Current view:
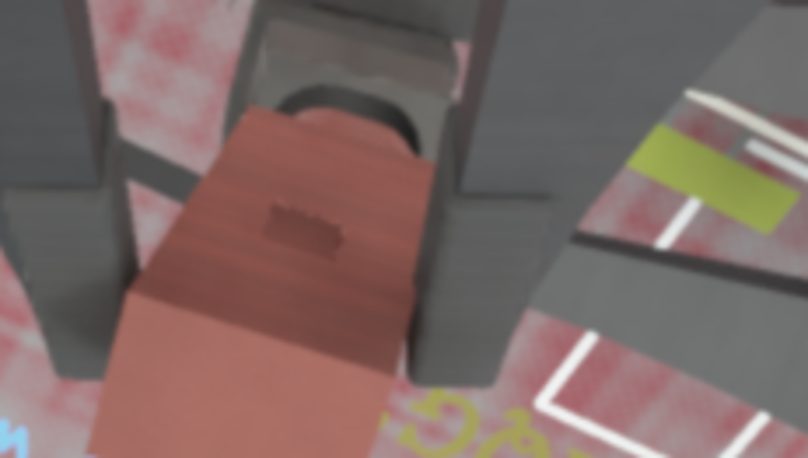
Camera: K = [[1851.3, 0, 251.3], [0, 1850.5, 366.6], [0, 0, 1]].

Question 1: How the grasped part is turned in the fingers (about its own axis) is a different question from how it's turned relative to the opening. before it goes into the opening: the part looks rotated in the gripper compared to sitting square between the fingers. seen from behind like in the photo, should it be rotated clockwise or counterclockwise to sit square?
counterclockwise
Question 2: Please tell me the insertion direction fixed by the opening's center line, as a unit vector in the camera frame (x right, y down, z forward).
[0.02, -0.40, 0.91]
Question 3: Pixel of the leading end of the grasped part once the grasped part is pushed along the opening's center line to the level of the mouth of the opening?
(342, 141)
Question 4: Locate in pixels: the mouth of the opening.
(342, 148)
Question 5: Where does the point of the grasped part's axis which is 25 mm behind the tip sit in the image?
(311, 240)
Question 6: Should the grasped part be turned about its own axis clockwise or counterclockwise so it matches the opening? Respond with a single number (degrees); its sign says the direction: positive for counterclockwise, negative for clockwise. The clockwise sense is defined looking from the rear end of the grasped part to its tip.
1
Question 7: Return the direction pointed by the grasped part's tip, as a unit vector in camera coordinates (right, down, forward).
[0.16, -0.38, 0.91]
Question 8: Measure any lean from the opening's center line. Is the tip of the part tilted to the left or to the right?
The tip is tilted to the right.
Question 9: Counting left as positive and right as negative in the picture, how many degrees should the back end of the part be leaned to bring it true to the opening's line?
-8°
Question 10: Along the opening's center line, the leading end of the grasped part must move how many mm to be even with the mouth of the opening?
7 mm
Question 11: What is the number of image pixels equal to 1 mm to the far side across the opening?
9.2
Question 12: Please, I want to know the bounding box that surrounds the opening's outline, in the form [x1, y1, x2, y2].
[266, 87, 418, 207]
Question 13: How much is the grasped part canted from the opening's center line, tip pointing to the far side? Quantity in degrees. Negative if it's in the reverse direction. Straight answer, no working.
2
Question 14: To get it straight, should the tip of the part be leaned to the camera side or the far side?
Lean it 2° to the camera side.
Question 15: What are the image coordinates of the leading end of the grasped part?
(344, 161)
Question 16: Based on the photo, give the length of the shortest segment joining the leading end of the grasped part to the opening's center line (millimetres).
1 mm
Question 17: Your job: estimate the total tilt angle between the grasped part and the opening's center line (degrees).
8°
